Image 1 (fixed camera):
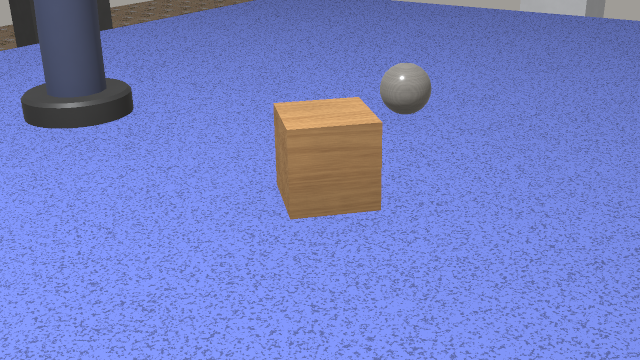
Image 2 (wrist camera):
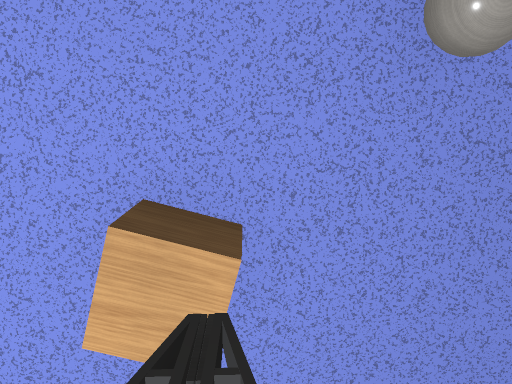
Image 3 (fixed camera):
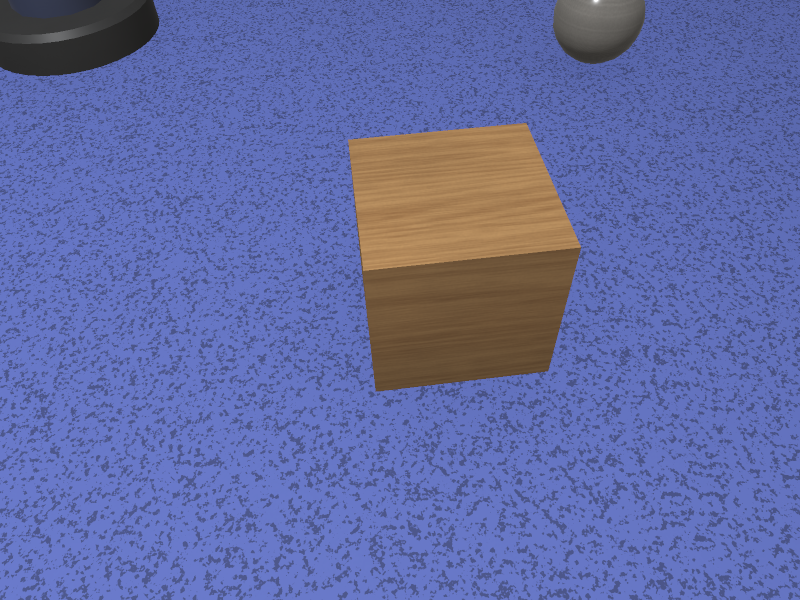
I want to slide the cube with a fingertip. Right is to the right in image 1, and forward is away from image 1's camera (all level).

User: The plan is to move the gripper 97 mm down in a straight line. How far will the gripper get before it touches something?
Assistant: About 61 mm
